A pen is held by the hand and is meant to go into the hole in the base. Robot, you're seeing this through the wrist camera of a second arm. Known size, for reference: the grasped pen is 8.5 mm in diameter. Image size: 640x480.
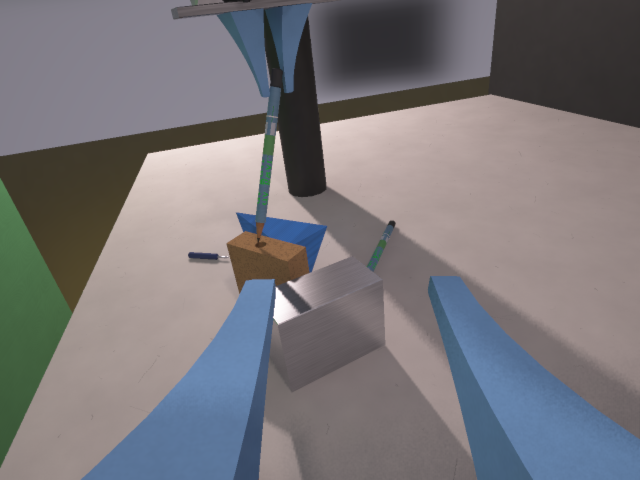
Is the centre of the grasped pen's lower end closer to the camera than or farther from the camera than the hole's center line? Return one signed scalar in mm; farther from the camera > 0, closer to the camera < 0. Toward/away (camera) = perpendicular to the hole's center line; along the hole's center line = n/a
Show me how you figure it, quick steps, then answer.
Lower end at [258, 242], hole at [260, 244]
Gap along the axis ≈ 2.3 mm
Pushed straight in, it lands at [258, 245]
Its miss has a component of 0.3 px closer to the camera
Scale that way ≈ 0.58 px/mm
Offset = 0.3 / 0.58 = 0.5 mm
Answer: -0.5
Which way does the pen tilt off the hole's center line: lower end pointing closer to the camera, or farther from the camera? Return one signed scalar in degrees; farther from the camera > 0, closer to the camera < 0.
-14
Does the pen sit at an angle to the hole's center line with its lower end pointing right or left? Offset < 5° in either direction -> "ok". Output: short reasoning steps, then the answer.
Lower end at [258, 242]
50 mm back along its center line: [264, 181]
If it were straight, that would be at [245, 186]
The difference has a component of 19.9 px right
At about 1.3 px/mm, that's 19.9 / 1.3 = 15.3 mm
Its back end leans asin(15.3 / 50) = 18° that way, so its lower end points left
Answer: left
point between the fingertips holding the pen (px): [277, 94]
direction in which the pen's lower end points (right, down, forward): [-0.14, 0.97, 0.20]
